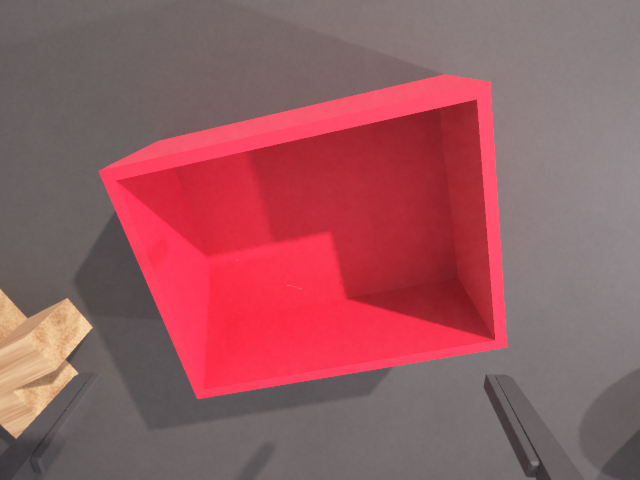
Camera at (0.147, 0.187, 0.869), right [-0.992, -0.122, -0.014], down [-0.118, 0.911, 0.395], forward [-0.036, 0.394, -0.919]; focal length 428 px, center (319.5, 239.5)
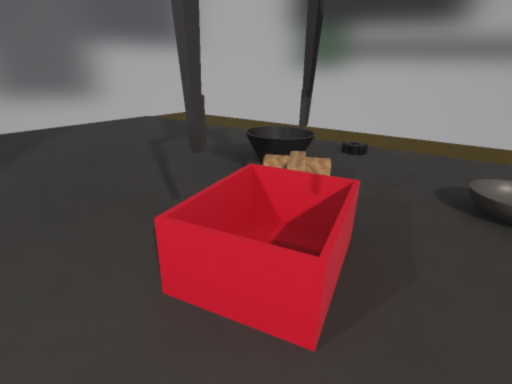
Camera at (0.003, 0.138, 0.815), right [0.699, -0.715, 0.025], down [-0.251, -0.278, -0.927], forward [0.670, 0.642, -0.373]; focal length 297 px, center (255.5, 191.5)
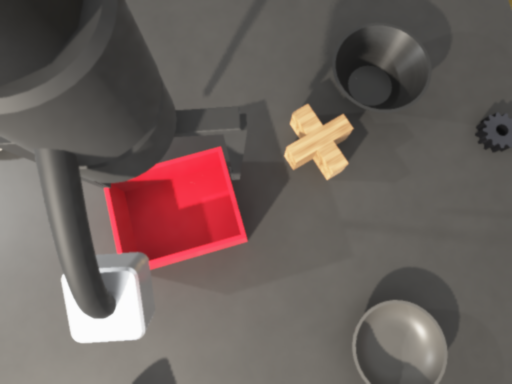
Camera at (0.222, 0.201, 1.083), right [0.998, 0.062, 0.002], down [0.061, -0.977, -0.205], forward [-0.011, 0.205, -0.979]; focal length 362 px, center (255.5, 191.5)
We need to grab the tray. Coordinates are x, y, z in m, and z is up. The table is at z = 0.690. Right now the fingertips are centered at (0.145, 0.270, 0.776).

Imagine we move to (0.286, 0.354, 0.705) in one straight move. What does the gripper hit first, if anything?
The tray
